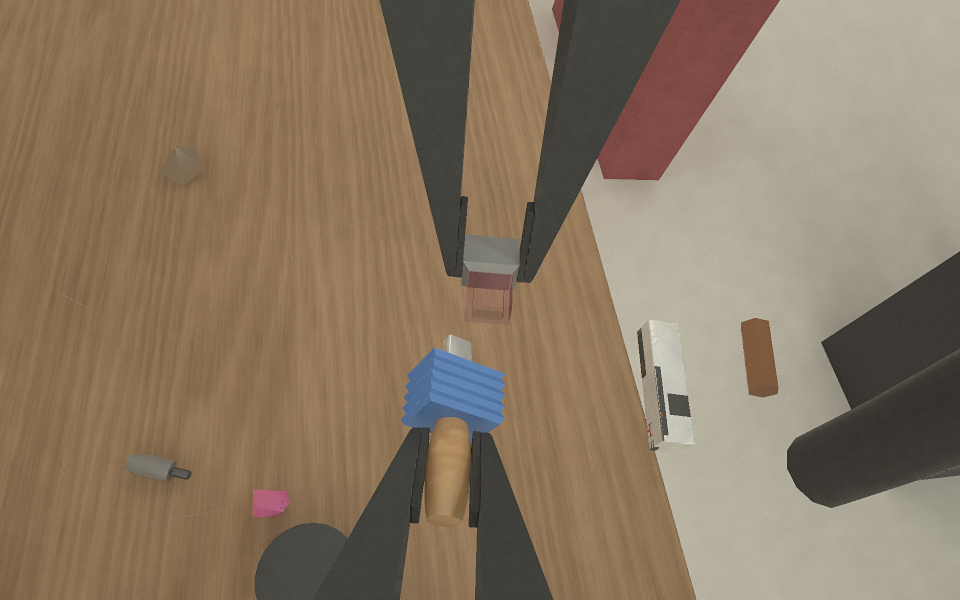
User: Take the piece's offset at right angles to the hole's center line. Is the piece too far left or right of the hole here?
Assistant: left
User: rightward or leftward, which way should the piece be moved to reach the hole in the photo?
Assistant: rightward
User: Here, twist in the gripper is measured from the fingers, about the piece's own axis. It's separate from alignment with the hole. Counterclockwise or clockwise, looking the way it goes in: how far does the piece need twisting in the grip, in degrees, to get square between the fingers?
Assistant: counterclockwise, 27 degrees
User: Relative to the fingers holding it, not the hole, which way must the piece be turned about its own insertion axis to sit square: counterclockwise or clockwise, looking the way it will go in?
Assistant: Counterclockwise
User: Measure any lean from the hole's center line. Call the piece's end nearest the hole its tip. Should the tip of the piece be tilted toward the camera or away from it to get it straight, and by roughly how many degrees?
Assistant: Toward the camera, 5°
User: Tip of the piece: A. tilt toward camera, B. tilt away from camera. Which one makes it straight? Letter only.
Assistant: A
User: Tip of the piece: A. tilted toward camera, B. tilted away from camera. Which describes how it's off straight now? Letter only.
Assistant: B
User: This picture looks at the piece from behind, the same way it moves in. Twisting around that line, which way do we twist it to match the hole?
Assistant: Counterclockwise.
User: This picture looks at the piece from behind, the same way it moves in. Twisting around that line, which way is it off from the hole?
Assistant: Clockwise.
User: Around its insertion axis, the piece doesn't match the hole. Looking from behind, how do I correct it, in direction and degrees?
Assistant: Counter-clockwise by 27°
